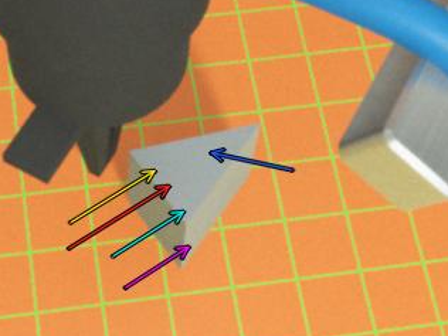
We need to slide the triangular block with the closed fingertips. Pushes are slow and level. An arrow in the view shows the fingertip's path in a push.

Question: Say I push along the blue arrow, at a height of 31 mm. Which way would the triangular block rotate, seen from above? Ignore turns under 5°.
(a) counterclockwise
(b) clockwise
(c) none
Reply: a
